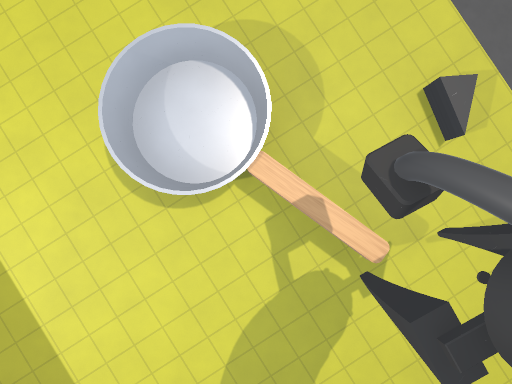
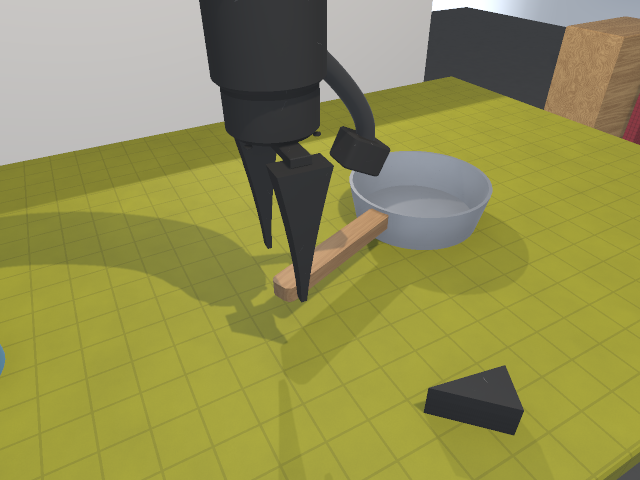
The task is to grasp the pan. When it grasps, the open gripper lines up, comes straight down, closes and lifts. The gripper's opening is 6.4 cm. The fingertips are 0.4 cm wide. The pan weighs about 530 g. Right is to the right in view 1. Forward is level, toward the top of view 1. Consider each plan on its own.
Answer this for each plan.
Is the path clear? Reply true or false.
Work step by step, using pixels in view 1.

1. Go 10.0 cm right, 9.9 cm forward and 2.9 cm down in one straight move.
Path of the gripper's tip: [402, 253] to [494, 138]
Height above the table: 6.0 cm to 3.0 cm
Nothing is in the way.
Answer: true

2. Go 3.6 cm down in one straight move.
Path of the gripper's tip: [402, 253] to [382, 246]
Height above the table: 6.0 cm to 2.4 cm
Nothing is in the way.
Answer: true
